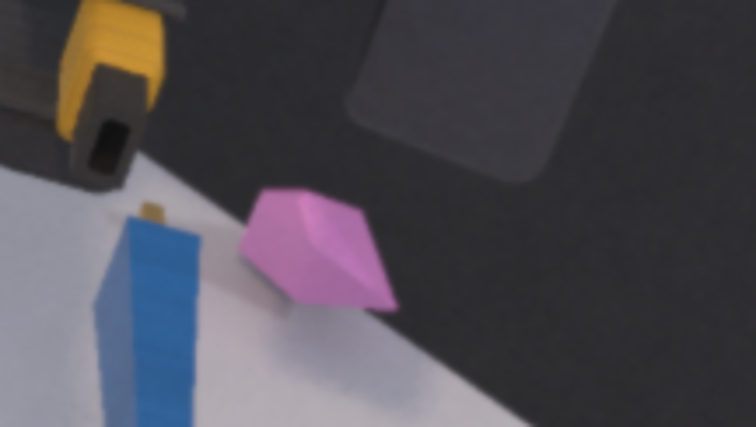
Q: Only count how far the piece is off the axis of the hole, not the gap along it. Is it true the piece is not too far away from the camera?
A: No
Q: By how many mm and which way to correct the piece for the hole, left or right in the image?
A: 3.5 mm left
